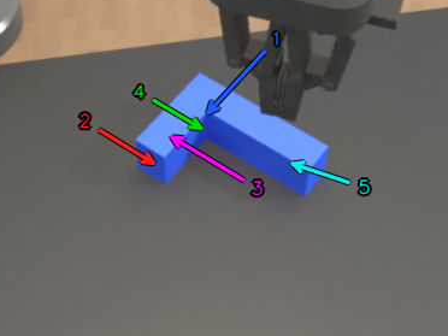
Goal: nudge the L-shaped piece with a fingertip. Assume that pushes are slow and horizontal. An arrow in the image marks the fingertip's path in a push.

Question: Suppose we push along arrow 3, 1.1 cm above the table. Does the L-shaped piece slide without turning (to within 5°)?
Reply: No.
